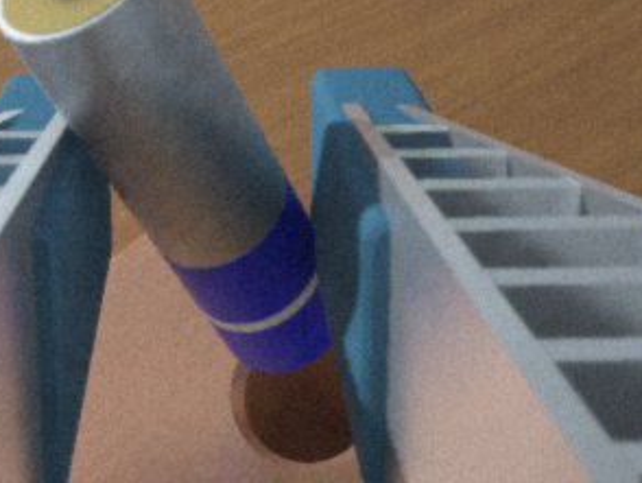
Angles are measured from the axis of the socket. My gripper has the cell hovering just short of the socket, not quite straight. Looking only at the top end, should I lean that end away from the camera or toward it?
Toward the camera.
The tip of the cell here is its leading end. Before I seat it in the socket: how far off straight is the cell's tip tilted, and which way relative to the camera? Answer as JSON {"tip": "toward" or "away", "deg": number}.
{"tip": "toward", "deg": 2.1}
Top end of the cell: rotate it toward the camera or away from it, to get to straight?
Toward
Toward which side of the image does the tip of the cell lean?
Right
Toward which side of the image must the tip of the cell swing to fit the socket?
Left
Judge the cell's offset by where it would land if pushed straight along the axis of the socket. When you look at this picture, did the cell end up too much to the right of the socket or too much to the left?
left
